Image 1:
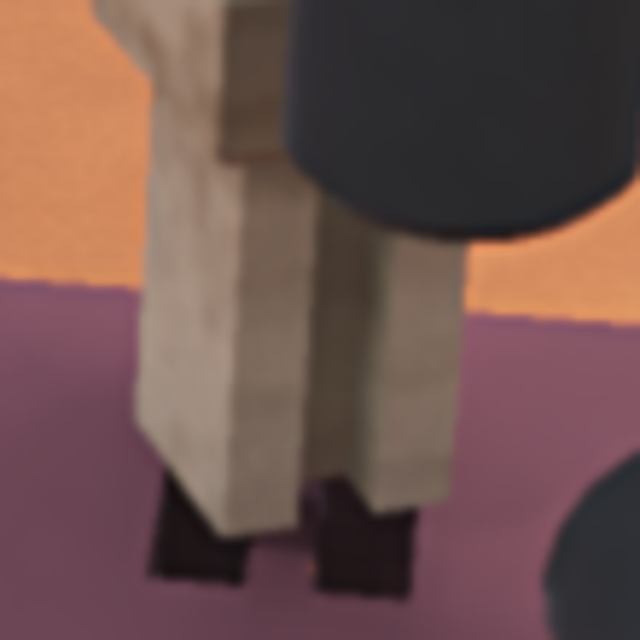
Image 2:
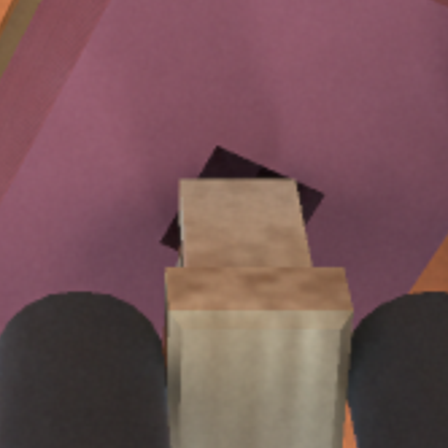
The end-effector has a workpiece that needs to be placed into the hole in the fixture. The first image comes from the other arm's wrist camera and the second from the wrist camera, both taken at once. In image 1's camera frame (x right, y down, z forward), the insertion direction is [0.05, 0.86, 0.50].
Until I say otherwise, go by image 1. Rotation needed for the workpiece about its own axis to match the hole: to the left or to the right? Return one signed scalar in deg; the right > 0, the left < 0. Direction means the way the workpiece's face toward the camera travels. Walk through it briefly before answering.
Across its tip, its midline runs from (178, 477) to (399, 441)
Matched to the hole, that would run from (171, 449) to (409, 469)
So it's rolled about 26° to the right
Final answer: -26

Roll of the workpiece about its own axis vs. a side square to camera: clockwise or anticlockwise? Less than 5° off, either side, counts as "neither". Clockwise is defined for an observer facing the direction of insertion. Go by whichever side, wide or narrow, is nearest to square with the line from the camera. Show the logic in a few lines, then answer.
Across its tip, its midline runs from (178, 477) to (399, 441)
Square to the camera, that would run from (170, 452) to (409, 467)
So it's rolled about 24° anticlockwise
Final answer: anticlockwise

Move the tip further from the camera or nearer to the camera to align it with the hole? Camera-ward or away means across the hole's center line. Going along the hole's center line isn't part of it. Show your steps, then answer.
Image 1: tip at (289, 459), hole at (286, 522)
Image 2: tip at (235, 229), hole at (241, 218)
Let g be the gap along the axis, d the offset away from image 1's camera, and s the offset to the right in image 1
s ≈ 0.0 mm
In image 1 it looks 2.6 mm out along the axis: 0.85 g + 0.52 d = 2.6
In image 2 it looks -0.7 mm across the axis (right is positive): -0.83 d + 0.56 s = -0.7
Solving: g = 2.5 mm, d = 0.8 mm
Final answer: nearer
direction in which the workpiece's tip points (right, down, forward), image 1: [0.05, 0.86, 0.50]
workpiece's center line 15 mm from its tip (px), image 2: (247, 319)
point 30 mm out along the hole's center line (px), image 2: (269, 409)
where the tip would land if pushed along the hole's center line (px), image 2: (233, 215)
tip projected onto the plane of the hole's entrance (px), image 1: (286, 512)

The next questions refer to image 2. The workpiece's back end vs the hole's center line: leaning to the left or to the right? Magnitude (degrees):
0°
